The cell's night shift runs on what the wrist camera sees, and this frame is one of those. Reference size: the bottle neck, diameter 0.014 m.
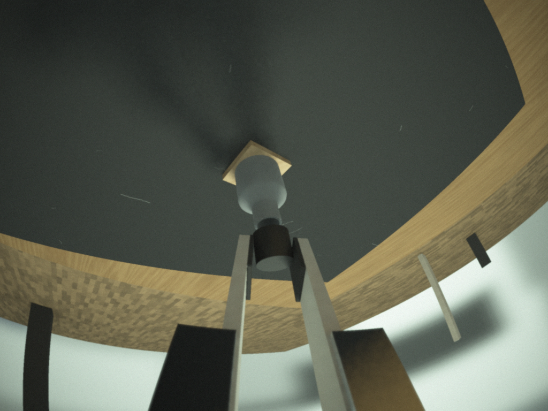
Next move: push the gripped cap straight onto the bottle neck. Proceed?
Not yet. Swing the gripped cap's back end 3 deg right and 4 deg closer to the camera, pivoting on its leading end. Move the gripped cap 3.7 mm farther from the camera. Then push it straight on.

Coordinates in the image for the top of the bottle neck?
[268, 224]

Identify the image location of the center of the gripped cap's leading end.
[270, 233]

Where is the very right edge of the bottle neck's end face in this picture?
[282, 222]

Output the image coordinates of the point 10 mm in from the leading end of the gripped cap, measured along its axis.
[273, 252]

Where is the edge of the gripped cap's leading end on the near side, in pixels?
[268, 224]

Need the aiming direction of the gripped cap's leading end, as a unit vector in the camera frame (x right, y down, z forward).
[-0.15, -0.80, 0.58]

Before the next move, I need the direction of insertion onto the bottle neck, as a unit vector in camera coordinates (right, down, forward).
[-0.19, -0.76, 0.63]

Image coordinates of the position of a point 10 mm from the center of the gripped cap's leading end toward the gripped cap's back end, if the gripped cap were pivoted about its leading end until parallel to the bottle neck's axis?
[274, 251]

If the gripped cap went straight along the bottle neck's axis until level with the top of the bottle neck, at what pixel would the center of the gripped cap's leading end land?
[267, 220]
